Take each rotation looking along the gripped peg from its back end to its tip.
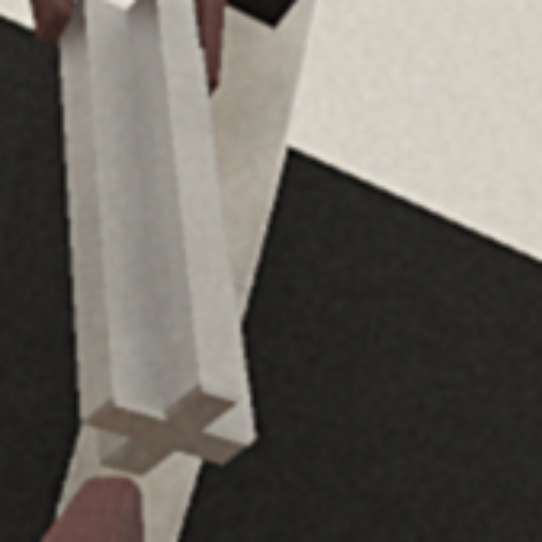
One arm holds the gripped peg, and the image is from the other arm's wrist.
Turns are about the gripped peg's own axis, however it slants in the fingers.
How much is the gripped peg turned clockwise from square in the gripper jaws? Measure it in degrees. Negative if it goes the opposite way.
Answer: -5

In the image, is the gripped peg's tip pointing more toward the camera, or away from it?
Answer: toward
